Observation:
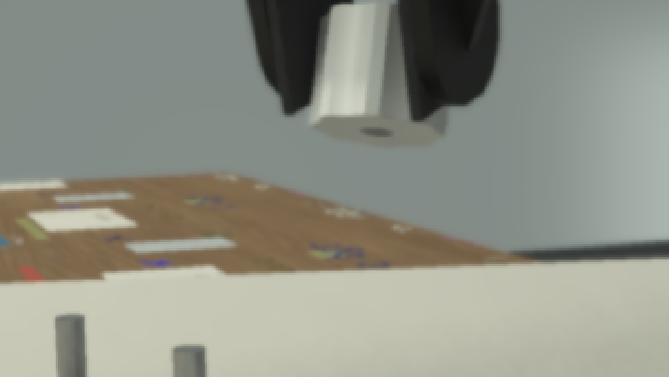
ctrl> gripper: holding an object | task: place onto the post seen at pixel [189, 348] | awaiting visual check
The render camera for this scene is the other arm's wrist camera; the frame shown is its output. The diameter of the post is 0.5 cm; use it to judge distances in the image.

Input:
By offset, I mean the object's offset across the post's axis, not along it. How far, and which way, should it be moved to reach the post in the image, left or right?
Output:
28.8 mm left

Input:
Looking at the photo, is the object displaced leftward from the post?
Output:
No

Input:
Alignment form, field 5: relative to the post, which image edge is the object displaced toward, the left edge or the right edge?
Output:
Right edge

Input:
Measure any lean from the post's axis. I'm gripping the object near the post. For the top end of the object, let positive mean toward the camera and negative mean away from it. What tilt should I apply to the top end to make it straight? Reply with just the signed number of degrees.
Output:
16

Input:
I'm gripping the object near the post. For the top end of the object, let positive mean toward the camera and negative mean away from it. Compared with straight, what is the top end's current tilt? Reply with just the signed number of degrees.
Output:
-16

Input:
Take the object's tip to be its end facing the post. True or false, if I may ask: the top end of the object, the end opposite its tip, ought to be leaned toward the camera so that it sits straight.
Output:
True

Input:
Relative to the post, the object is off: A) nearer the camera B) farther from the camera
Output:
B

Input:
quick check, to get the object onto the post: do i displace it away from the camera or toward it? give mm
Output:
toward the camera, 15.0 mm

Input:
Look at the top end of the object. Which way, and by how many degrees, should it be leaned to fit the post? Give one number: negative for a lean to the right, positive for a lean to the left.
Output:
+8°

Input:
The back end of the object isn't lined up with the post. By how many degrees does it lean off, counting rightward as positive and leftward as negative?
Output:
+8°

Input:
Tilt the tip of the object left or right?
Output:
Right
